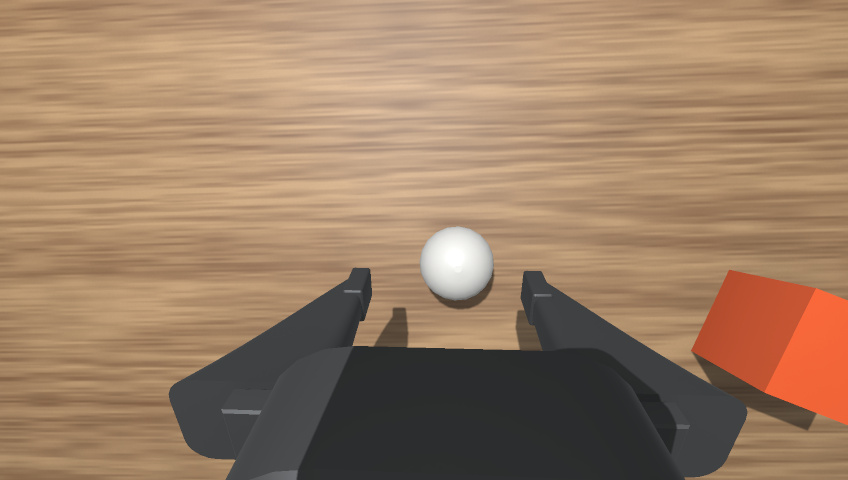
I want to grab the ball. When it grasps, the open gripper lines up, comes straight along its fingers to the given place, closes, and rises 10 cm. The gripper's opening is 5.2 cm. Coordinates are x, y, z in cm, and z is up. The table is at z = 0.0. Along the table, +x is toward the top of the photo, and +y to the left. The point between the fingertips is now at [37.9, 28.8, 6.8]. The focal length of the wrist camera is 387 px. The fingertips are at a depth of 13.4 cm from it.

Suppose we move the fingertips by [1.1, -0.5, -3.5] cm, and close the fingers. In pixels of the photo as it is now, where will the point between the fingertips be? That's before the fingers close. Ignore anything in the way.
[456, 242]

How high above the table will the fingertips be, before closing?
3.3 cm

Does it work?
No

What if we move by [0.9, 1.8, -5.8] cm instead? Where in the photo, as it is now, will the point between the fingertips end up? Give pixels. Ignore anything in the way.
[408, 243]

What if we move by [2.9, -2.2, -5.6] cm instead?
[490, 201]

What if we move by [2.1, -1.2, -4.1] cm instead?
[472, 218]
